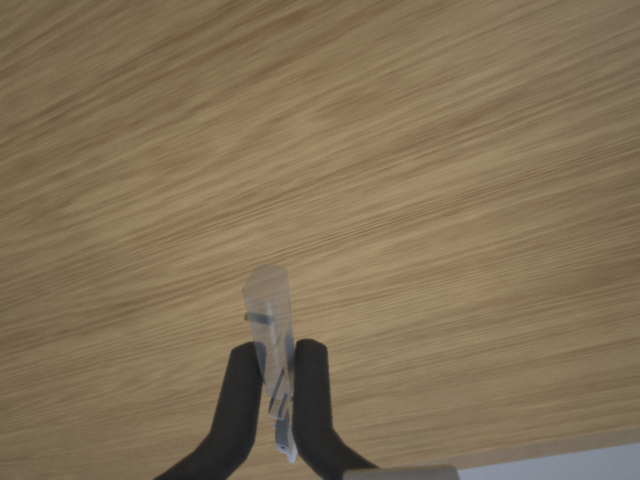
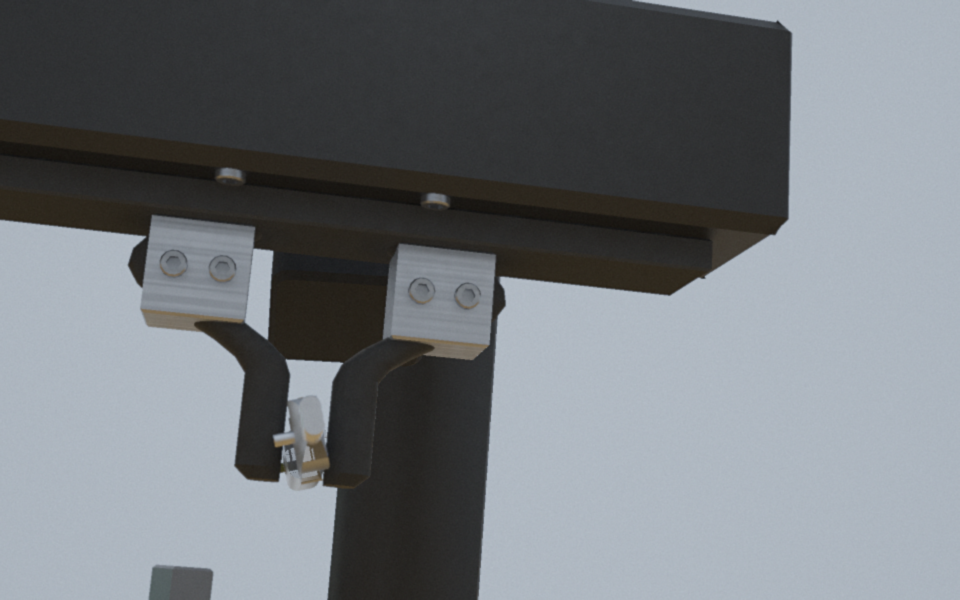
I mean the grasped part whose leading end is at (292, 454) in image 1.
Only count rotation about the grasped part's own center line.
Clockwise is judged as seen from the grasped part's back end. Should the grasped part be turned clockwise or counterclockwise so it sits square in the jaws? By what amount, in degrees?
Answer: Counterclockwise, 16 degrees
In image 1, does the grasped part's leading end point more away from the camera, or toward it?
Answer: Away
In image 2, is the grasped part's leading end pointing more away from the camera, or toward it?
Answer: Toward
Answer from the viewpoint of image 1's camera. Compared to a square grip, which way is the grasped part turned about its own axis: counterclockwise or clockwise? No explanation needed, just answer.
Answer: Clockwise
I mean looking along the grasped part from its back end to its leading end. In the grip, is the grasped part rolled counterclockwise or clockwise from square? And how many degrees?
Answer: Clockwise, 16 degrees
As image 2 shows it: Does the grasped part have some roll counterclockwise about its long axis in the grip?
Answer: Yes
